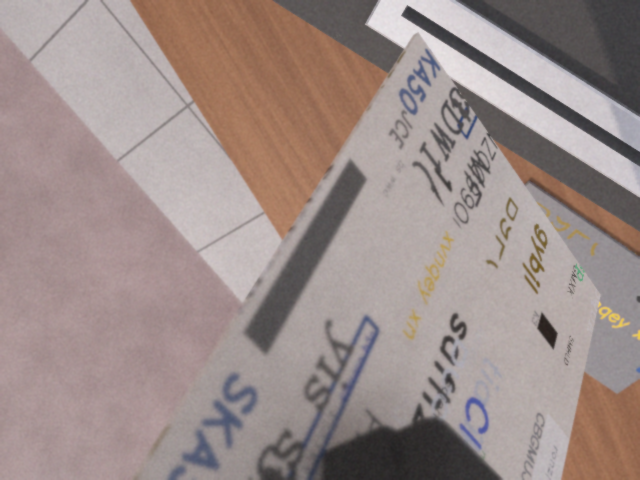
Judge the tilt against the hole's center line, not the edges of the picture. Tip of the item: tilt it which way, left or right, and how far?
9° to the left
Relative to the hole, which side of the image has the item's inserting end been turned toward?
Right
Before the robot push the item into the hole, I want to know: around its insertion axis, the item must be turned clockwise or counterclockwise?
Counterclockwise
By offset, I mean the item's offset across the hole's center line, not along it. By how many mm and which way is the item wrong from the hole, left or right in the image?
4 mm left
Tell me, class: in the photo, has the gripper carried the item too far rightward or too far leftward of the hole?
It has carried it too far leftward.
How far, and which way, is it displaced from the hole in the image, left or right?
4 mm left
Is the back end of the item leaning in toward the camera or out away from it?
away
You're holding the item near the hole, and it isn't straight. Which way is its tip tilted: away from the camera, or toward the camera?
toward
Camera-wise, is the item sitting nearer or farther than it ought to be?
farther
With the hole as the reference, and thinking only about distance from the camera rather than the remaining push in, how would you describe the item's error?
Further from the camera than the target
